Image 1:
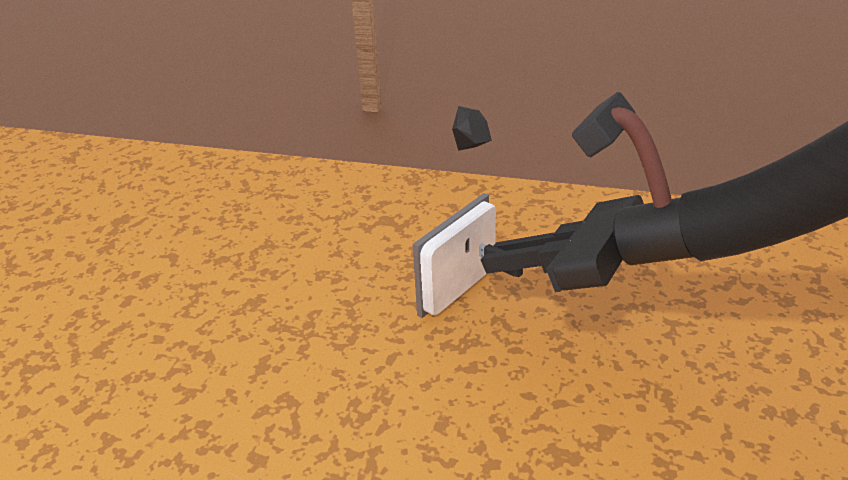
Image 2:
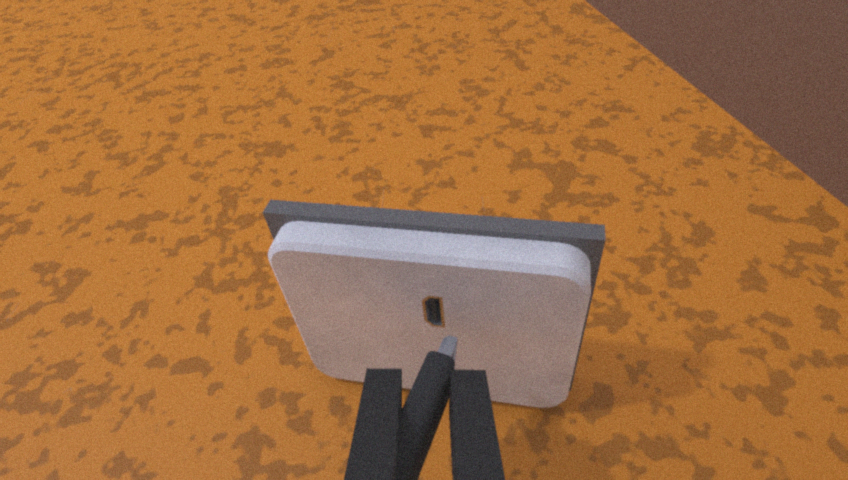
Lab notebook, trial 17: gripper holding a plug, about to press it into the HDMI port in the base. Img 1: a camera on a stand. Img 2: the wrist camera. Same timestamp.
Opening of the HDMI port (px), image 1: x=467, y=245
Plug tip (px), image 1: x=480, y=250
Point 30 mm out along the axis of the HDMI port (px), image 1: x=493, y=257
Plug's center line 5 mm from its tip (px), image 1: x=484, y=252
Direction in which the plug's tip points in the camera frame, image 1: [-0.65, -0.30, 0.70]
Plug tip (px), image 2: x=449, y=349
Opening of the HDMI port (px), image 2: x=433, y=311
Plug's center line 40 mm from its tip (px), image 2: x=401, y=464
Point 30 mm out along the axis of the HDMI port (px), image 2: x=413, y=395
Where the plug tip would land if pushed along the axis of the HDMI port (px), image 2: x=454, y=323
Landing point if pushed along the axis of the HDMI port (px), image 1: x=471, y=246

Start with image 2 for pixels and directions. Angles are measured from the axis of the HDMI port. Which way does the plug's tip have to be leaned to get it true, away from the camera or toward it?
Toward

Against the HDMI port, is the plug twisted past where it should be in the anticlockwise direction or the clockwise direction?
clockwise

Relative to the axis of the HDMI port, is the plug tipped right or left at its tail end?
Left

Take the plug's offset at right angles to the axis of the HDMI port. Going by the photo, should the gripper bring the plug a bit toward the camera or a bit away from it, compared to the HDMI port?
A bit toward the camera, 3.6 mm.

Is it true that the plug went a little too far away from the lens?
Yes
